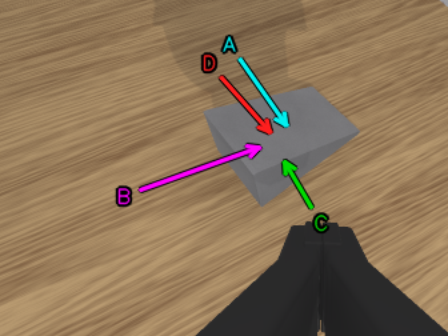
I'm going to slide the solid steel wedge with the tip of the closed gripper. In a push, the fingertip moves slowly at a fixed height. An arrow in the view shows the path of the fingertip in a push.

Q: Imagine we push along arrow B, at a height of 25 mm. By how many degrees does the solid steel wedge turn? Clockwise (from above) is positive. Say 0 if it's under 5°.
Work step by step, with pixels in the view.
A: The push goes from [140, 189] to [258, 147].
In the view, it goes mostly right.
The center of mass is at [274, 139]. Projected to the push's height, it's at [272, 127].
The push's line passes below the center of mass.
Pushing right, below the center of mass, turns it counterclockwise.
Answer: -11
